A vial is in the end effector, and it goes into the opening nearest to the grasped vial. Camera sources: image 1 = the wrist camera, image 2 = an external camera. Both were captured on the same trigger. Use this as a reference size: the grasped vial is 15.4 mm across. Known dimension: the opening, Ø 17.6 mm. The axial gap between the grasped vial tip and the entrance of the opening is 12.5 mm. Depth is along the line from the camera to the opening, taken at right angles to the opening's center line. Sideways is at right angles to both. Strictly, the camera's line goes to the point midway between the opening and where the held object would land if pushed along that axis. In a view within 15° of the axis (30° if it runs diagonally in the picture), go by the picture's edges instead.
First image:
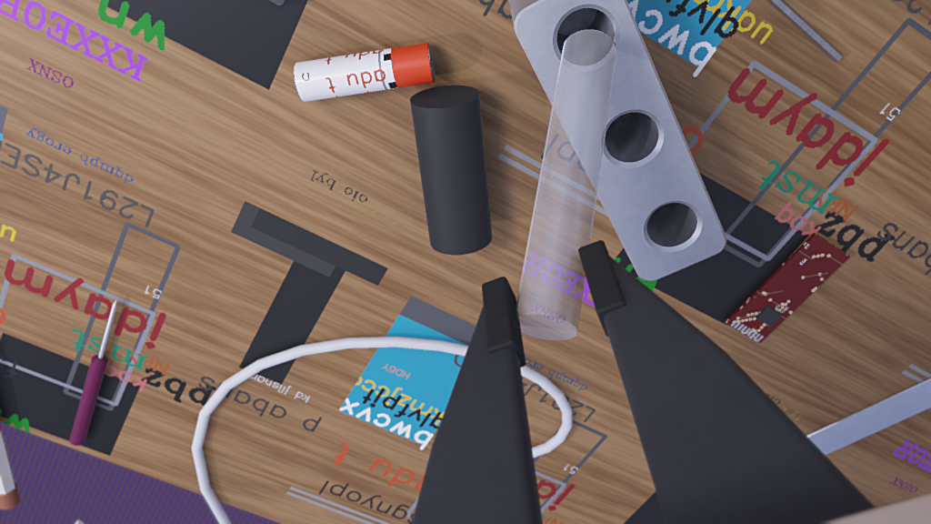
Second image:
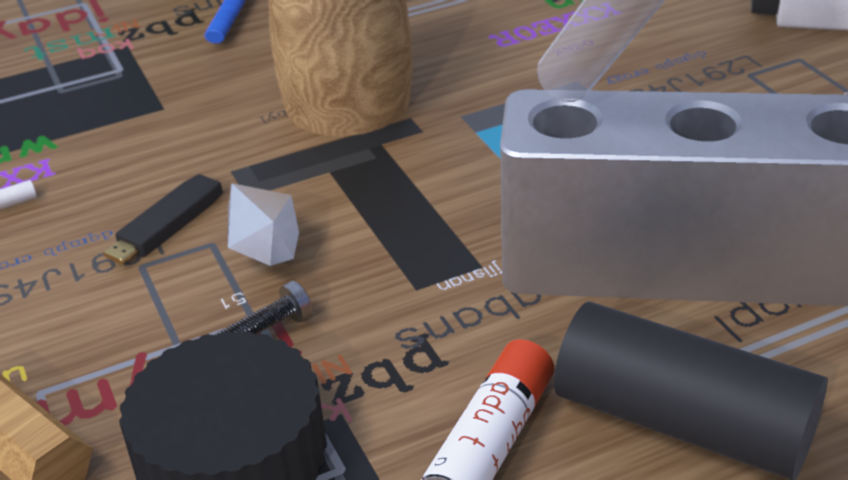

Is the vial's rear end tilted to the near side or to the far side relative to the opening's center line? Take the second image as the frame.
near side
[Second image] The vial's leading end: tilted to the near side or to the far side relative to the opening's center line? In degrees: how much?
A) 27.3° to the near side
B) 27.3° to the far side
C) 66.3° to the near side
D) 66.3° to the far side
B
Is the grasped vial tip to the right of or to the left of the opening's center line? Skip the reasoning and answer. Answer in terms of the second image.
left
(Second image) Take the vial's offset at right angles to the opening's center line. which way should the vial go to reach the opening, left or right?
right
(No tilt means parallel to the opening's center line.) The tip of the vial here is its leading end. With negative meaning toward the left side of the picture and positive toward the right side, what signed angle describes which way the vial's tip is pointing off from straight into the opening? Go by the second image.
-21.9°
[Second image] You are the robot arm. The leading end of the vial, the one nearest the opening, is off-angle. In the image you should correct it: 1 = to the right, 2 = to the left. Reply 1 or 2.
1
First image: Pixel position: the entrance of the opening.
(586, 38)
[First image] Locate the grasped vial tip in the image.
(590, 47)
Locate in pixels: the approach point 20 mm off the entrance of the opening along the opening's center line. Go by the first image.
(595, 56)
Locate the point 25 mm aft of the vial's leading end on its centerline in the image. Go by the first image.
(579, 115)
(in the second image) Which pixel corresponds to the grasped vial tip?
(562, 78)
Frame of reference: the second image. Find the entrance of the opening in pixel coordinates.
(565, 117)
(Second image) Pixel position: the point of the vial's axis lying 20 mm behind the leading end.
(593, 39)
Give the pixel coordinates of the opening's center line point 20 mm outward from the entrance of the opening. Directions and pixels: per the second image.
(566, 53)
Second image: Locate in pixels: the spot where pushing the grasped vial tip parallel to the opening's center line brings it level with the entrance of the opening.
(561, 118)
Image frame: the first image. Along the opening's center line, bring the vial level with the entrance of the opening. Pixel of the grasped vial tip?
(584, 36)
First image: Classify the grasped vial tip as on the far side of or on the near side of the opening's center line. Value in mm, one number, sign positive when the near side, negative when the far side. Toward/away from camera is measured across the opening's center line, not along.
0.9
